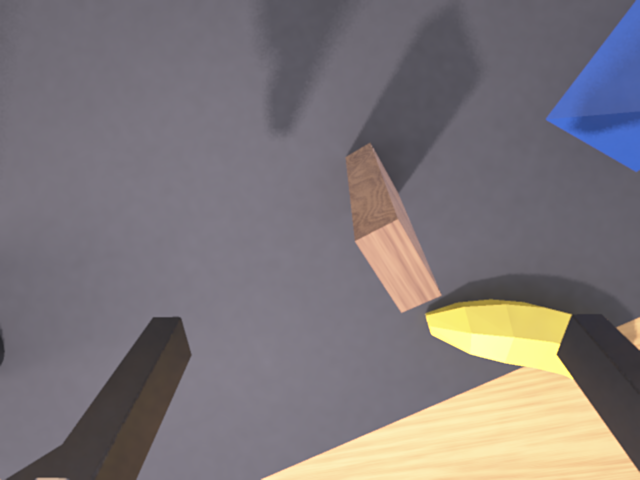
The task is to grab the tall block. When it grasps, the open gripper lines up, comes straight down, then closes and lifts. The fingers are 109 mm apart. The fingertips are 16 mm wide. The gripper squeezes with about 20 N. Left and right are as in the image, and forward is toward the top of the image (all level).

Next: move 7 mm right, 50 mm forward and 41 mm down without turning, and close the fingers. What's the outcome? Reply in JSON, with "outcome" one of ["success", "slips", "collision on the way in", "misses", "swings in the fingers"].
{"outcome": "misses"}

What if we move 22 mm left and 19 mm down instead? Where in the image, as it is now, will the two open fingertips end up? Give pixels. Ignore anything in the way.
(141, 296) and (463, 294)
